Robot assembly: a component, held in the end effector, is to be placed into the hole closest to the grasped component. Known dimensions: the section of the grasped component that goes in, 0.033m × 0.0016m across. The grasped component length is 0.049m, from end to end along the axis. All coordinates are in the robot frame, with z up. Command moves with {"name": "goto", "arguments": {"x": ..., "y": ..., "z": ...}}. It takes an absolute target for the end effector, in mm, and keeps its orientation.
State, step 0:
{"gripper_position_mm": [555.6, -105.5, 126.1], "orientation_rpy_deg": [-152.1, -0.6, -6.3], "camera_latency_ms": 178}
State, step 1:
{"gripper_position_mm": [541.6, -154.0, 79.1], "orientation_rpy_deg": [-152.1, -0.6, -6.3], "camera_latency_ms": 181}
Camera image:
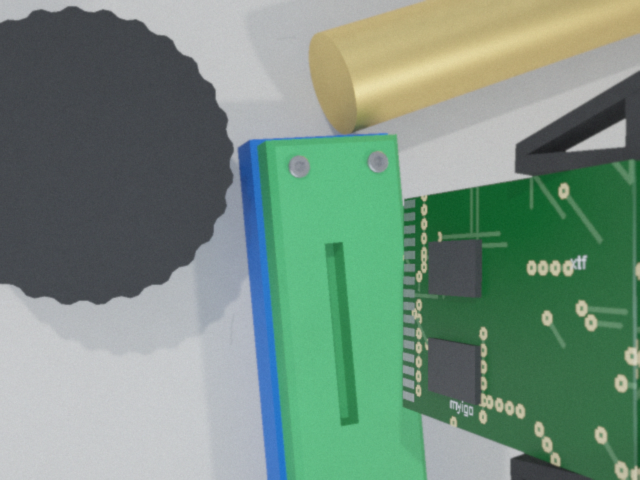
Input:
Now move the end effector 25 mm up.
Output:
{"name": "goto", "arguments": {"x": 541.6, "y": -154.0, "z": 104.1}}

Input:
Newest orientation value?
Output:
[-152.1, -0.6, -6.3]

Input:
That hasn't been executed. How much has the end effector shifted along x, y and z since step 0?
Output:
[-14.0, -48.5, -47.0]
